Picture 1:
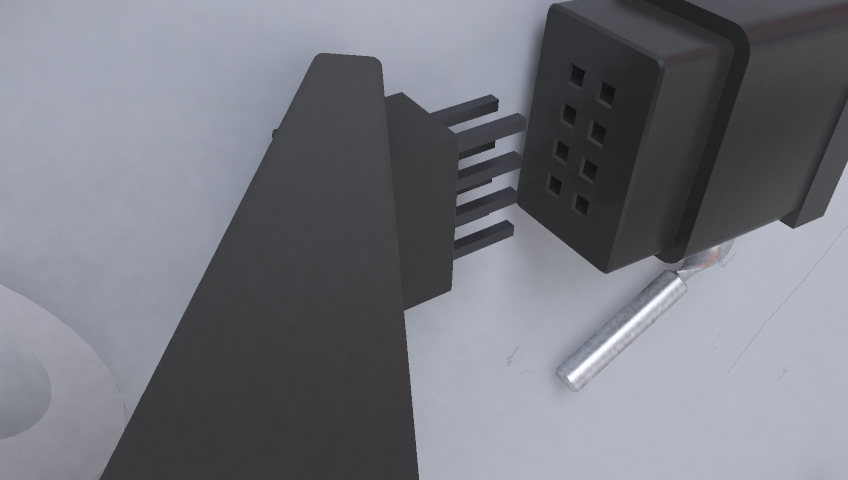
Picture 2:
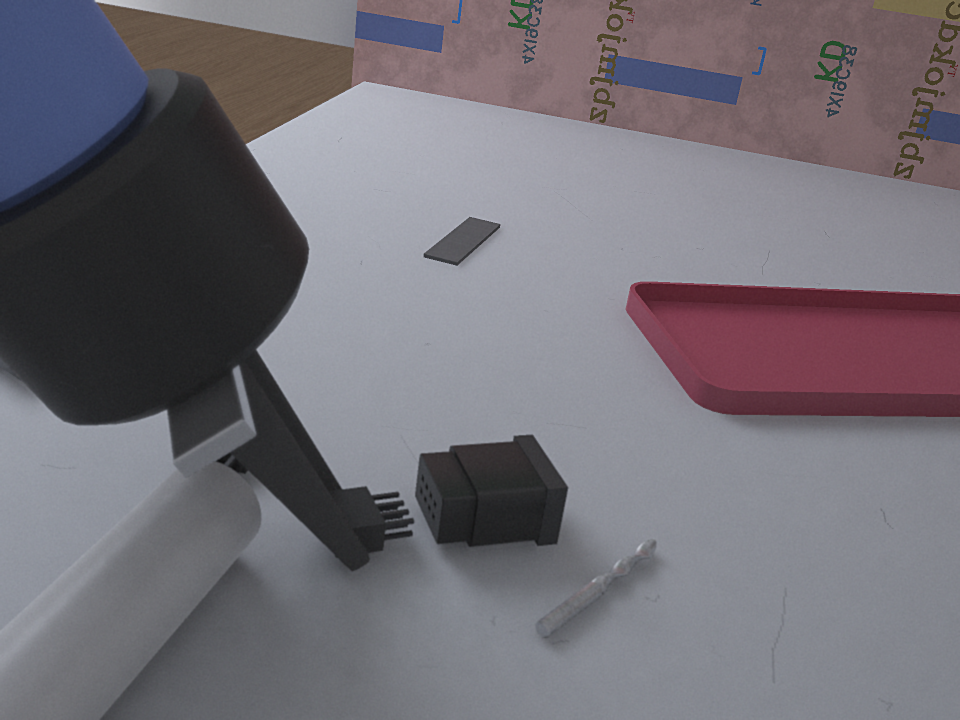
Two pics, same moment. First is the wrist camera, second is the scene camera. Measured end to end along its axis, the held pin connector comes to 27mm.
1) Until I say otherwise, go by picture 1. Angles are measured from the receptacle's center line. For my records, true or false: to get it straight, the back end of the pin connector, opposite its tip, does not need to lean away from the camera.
True
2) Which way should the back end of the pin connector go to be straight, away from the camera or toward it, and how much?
Toward the camera, 3 degrees.
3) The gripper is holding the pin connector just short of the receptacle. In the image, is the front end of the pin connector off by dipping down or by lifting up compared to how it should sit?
up
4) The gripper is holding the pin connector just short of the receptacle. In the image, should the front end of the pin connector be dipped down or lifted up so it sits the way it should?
down
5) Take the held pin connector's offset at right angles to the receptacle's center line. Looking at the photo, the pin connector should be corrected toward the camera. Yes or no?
Yes
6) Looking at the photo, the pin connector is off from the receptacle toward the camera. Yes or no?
No
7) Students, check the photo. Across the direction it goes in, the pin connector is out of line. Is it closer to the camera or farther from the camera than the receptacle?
Farther
